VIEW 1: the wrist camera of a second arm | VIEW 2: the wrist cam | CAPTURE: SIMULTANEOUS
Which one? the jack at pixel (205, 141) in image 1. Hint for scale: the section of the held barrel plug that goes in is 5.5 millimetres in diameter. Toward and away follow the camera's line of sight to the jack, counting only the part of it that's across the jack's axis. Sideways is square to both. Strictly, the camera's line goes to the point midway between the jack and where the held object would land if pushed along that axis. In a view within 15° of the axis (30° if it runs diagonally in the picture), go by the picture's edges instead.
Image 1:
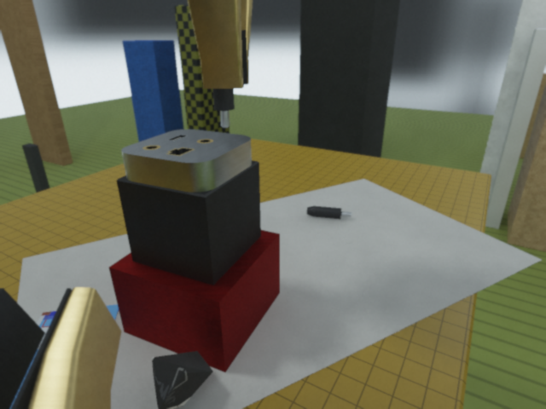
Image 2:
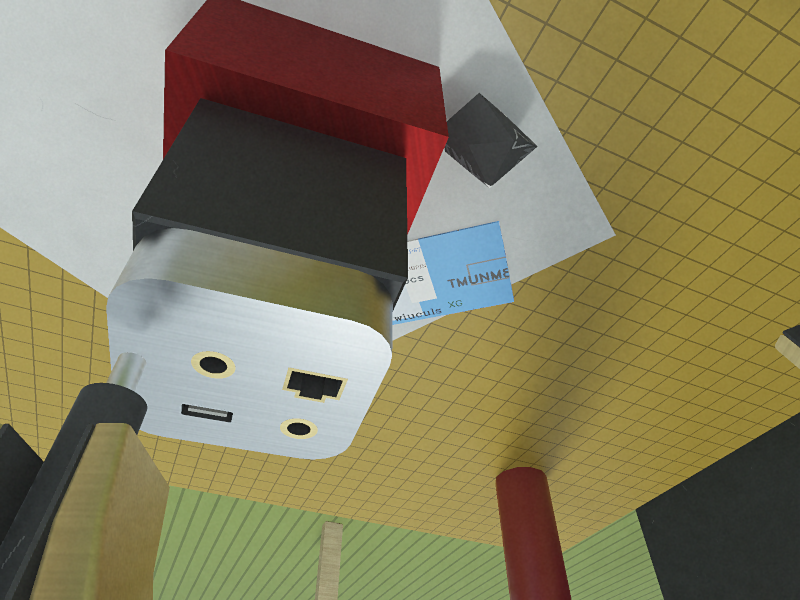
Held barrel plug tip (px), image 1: [225, 126]
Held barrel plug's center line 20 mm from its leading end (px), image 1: [223, 93]
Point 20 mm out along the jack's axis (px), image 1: [202, 107]
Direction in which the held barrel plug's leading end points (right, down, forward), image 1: [0.01, 0.91, 0.42]
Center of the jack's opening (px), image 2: [213, 365]
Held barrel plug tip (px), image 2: [133, 357]
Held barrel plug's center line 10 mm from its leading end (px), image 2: [115, 397]
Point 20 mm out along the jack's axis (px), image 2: [189, 443]
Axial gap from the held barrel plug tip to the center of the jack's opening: 6 mm
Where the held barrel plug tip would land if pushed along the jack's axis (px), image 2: [143, 335]
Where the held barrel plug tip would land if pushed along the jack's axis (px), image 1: [226, 136]

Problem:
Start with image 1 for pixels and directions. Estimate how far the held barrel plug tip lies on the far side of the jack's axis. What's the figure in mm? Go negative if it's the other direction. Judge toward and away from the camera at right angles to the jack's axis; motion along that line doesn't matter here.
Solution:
9

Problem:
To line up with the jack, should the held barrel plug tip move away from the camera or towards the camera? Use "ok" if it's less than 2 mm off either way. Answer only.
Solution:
Towards

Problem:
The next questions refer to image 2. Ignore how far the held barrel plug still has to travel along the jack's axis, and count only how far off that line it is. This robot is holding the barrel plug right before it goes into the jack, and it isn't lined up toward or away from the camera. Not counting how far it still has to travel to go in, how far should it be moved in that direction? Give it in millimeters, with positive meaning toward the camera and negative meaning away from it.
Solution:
-3 mm

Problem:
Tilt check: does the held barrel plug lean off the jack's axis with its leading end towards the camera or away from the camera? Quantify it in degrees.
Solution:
0 degrees

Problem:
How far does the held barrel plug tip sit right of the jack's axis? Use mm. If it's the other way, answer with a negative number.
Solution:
-16
